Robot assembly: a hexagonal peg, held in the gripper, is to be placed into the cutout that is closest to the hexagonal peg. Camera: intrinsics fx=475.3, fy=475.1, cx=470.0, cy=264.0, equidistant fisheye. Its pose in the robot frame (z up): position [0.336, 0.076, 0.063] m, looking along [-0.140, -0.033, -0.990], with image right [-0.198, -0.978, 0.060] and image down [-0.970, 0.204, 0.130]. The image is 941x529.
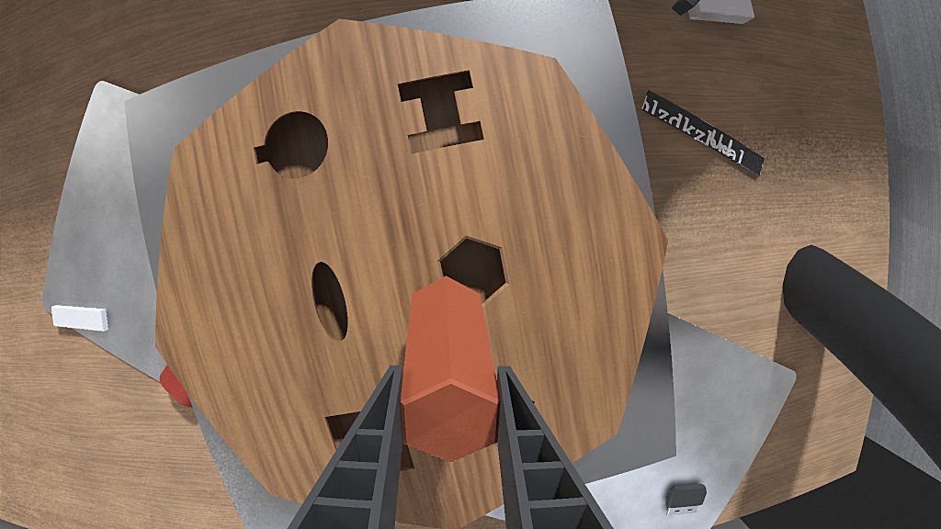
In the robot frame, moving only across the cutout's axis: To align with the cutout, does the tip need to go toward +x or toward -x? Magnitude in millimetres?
7 mm +x
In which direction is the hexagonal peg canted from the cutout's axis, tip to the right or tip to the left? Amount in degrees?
0°
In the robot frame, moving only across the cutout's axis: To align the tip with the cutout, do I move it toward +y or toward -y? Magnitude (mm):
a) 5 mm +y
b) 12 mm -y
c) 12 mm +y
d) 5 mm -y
b
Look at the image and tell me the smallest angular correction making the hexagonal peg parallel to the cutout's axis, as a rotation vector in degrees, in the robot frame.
[2, 14, 0]
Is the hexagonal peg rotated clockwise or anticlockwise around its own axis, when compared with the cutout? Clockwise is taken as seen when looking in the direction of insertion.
Clockwise
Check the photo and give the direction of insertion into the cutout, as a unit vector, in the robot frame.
[0.00, 0.00, -1.00]
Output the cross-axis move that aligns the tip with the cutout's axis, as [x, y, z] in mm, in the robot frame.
[7.5, -12.1, 0.0]
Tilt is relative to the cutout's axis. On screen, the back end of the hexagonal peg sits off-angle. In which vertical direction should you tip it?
Up
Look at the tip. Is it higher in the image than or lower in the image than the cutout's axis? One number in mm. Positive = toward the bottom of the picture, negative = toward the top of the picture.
10
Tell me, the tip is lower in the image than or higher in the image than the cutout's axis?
Lower
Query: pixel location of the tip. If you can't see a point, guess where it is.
(445, 310)
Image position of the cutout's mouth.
(473, 272)
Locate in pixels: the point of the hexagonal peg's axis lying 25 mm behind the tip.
(447, 349)
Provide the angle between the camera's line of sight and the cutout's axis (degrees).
9
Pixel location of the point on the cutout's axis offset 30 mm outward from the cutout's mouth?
(480, 287)
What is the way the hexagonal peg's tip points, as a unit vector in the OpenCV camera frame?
[-0.06, -0.36, 0.93]
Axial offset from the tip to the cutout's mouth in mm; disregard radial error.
Can't tell exactly from nearly end-on: about 3 to 22 mm. A look from the side would settle it.
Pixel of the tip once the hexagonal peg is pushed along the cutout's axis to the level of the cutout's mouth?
(445, 299)
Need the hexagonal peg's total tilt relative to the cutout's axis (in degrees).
14
